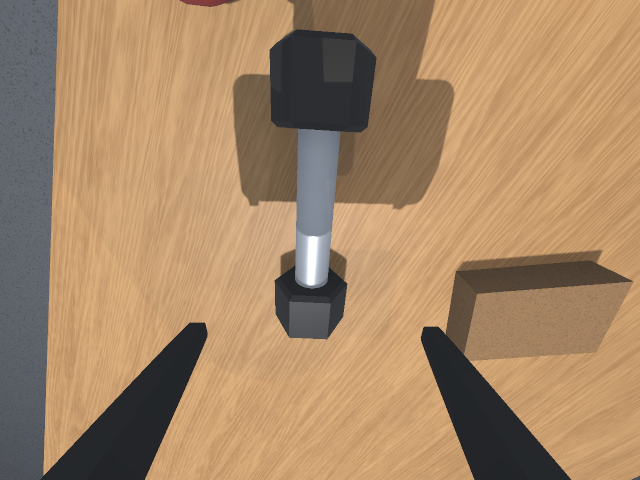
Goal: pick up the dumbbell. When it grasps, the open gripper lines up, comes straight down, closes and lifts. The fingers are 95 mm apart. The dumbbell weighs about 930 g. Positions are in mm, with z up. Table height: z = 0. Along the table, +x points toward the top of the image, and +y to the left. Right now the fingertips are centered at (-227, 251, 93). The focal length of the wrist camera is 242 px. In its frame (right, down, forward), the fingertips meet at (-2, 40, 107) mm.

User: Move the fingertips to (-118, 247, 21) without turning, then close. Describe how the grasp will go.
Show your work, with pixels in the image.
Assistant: Open fingertips: (231, 67) and (412, 72)
Their height above the table: 21 mm
Way in: clear.
The fingers overlap it by 26 mm from their tips.
Width at the pads: 54 mm
Once gripped, the pads press on it head-on.
Weight: about 930 g
Center of mass: (314, 214), 79 mm horizontally from the middle of where it's gripped
That's more twist than the pads can resist.
Answer: It swings in the fingers, since they grip too far from its center of mass.
